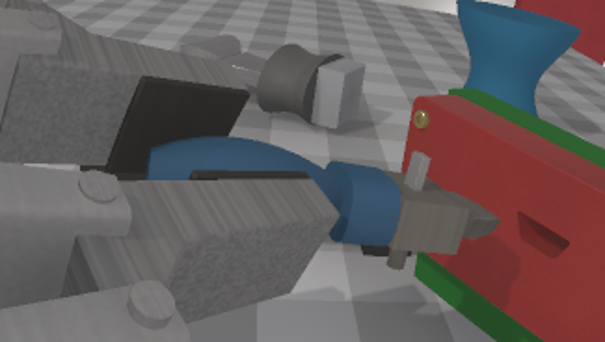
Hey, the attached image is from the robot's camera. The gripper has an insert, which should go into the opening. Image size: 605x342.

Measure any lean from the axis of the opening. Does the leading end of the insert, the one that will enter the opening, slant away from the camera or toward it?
toward
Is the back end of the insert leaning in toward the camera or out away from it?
away
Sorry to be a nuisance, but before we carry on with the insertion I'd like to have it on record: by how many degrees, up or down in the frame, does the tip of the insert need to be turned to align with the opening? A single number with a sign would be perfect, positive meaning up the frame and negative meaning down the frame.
+17°
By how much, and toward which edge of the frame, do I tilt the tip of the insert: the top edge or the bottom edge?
17° toward the top edge
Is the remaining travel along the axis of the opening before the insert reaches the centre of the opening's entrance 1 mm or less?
No
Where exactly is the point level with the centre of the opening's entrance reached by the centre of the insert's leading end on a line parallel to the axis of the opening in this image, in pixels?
(523, 210)
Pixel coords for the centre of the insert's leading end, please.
(485, 219)
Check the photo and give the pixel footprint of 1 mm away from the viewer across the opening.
3.3
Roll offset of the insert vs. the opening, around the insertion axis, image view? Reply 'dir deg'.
ccw 5
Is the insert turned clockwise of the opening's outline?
No.
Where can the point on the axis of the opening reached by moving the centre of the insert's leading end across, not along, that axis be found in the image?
(503, 249)
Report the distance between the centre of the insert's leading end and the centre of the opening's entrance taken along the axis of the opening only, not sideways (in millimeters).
12.1 mm
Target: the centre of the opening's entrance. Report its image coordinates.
(540, 237)
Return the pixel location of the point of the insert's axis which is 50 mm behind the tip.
(252, 189)
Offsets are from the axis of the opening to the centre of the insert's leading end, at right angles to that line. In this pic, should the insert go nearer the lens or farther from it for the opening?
Nearer
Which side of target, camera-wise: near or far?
Far.
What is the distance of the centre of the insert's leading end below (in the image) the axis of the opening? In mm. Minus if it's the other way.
-7.0
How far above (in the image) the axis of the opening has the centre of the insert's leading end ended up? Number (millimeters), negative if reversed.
7.0
